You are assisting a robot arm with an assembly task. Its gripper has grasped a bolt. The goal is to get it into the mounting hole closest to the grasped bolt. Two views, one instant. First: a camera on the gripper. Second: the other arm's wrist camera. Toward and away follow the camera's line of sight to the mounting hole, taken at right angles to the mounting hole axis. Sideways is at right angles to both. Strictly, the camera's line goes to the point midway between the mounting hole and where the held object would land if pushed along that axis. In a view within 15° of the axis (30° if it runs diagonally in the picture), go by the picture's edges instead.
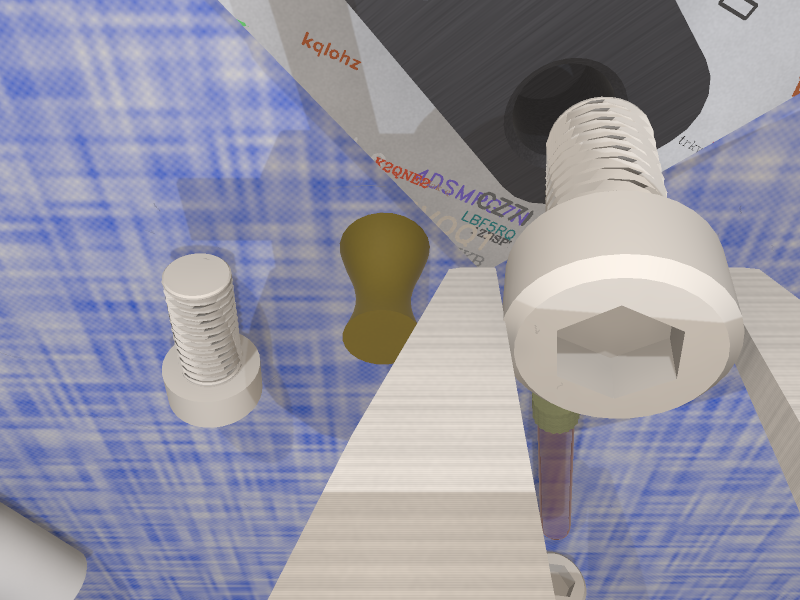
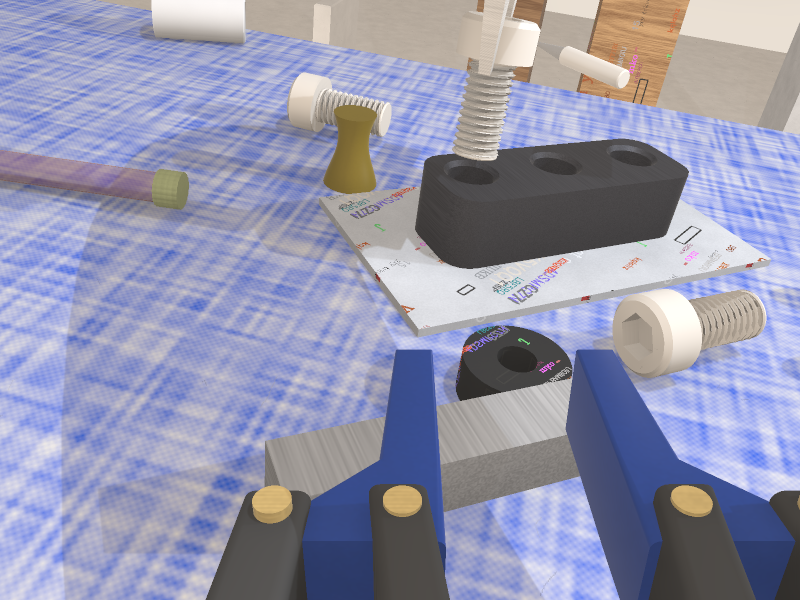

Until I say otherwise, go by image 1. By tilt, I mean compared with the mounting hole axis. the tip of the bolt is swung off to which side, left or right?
right
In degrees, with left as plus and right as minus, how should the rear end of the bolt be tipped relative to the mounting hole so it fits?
-8°
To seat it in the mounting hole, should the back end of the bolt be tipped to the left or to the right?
right
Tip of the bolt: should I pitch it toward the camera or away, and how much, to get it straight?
Toward, 5°
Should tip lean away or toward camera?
toward
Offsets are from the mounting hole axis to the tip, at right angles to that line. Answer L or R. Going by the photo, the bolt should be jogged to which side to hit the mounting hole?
L
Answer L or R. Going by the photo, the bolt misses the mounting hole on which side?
R
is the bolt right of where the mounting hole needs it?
yes
